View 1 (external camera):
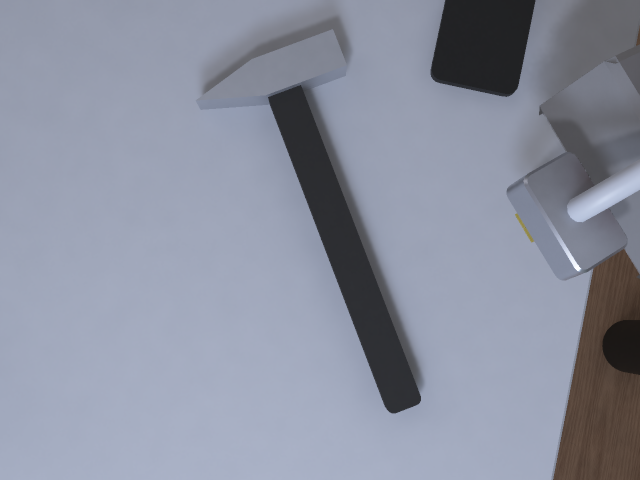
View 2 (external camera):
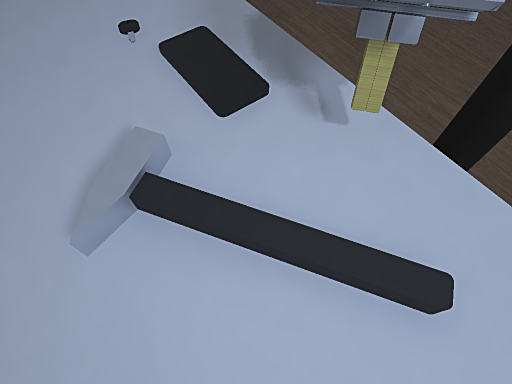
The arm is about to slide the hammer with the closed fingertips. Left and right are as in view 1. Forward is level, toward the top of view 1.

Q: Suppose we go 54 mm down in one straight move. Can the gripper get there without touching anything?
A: No
